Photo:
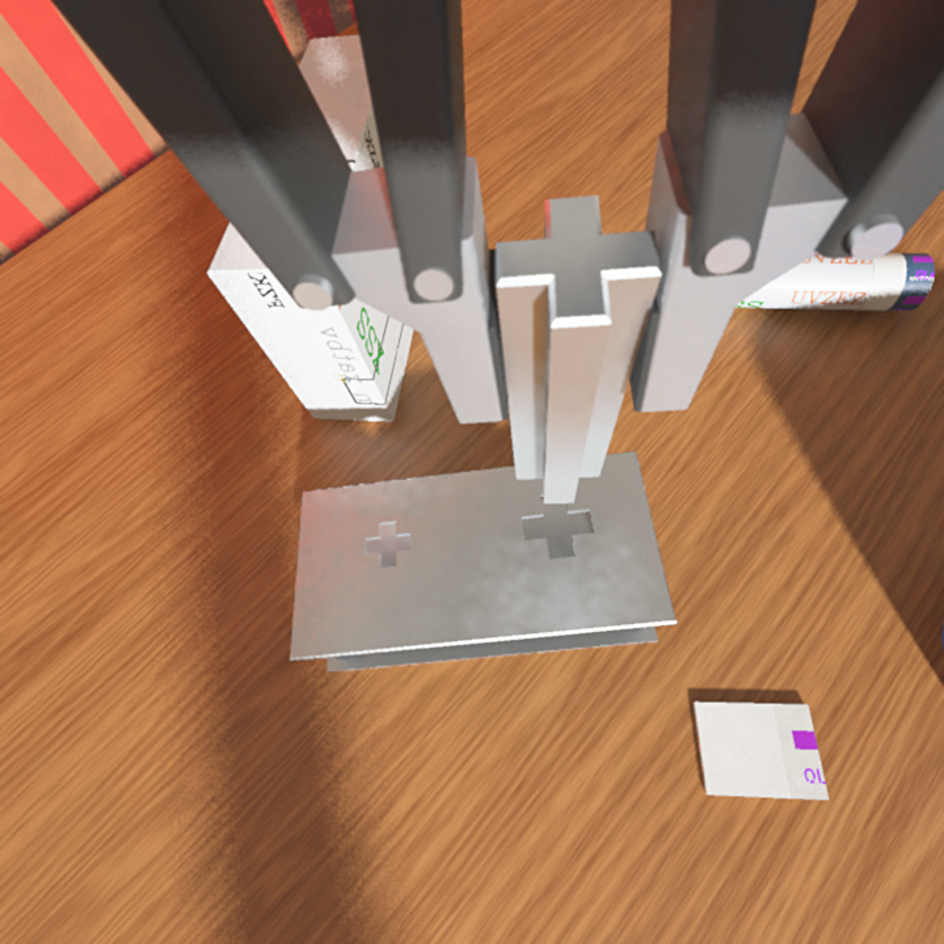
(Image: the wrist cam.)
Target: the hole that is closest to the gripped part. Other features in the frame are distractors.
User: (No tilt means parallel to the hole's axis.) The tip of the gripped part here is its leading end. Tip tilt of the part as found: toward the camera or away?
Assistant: As found, the tip is tilted 6° away from the camera.
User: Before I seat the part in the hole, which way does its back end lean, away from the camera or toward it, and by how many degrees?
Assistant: Toward the camera, by 6 degrees.
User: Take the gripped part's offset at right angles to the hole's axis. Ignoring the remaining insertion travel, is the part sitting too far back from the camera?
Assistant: Yes.
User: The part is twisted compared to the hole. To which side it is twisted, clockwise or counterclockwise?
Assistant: Clockwise
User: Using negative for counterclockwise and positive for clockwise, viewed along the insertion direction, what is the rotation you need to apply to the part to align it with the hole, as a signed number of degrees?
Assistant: -5°
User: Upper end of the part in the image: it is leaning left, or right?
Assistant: right
